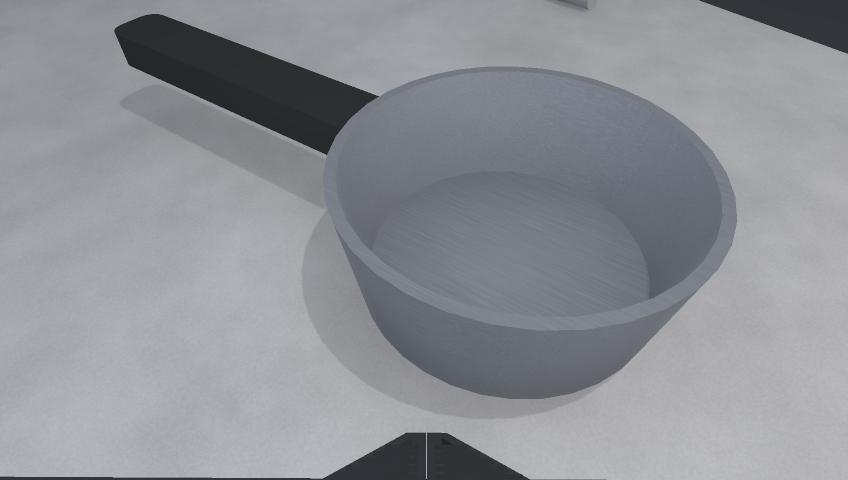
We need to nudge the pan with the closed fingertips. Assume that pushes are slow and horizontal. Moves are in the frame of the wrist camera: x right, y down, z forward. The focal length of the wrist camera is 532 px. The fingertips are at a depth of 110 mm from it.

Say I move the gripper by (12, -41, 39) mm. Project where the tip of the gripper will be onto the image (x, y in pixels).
(467, 244)

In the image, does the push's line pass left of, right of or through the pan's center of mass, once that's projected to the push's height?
Through it

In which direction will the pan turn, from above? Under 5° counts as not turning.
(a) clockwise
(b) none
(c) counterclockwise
b

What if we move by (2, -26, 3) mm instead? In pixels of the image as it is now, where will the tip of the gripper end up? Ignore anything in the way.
(436, 315)

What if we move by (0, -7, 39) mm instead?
(425, 362)

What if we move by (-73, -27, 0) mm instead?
(75, 311)

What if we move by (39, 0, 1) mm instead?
(613, 439)

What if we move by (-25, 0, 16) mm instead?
(318, 416)

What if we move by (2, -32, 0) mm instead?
(435, 287)
